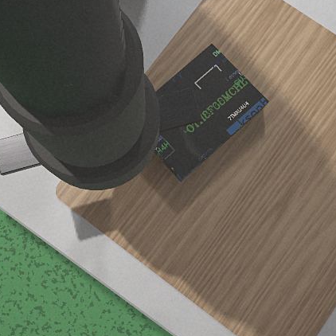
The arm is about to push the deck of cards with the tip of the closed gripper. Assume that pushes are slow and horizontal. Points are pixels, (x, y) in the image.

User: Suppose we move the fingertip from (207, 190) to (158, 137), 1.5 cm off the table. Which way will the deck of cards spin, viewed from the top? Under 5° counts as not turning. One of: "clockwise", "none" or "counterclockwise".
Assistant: clockwise
